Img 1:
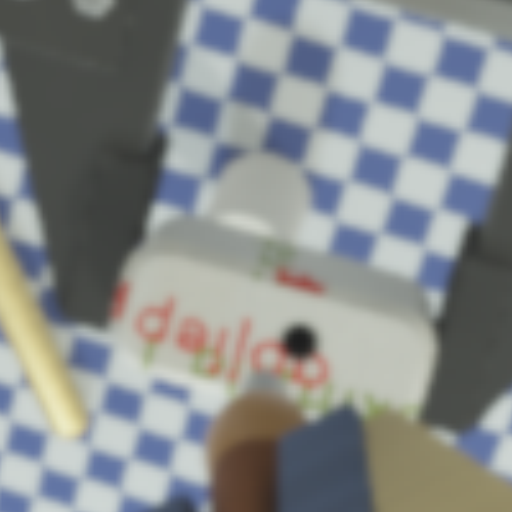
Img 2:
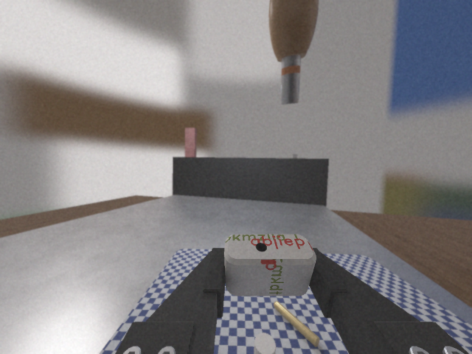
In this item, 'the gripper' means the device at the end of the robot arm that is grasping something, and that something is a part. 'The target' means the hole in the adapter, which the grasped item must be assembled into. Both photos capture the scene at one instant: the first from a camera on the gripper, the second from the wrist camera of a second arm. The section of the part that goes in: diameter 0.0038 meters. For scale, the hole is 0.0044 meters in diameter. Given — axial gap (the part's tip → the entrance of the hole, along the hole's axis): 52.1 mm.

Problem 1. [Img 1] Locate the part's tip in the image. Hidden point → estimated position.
(263, 390)
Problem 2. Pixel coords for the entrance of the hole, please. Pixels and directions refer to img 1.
(299, 342)
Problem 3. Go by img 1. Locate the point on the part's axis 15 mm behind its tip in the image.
(261, 451)
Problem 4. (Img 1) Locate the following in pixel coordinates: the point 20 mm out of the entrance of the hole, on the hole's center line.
(287, 387)
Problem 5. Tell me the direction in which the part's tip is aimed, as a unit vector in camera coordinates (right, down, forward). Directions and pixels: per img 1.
[0.01, -0.15, 0.99]
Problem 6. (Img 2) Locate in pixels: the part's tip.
(289, 103)
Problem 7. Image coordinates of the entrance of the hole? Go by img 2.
(261, 247)
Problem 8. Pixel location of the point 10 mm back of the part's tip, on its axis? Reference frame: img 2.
(291, 50)
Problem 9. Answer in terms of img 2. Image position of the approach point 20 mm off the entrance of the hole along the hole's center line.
(265, 204)
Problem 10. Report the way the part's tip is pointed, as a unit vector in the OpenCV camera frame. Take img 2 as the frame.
[0.09, 0.93, 0.36]
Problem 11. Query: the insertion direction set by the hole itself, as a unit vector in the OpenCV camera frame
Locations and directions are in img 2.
[0.00, 0.91, 0.41]
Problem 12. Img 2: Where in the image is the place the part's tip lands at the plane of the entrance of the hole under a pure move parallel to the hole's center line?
(269, 264)
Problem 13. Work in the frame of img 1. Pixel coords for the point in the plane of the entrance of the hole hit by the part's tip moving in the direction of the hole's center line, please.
(301, 271)
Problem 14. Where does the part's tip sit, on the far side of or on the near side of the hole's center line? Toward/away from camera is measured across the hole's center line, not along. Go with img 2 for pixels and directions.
Near side
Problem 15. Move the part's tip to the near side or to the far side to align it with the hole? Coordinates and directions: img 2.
Far side
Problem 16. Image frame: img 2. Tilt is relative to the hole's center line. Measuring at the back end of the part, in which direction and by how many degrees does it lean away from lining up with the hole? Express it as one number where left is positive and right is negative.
+5°
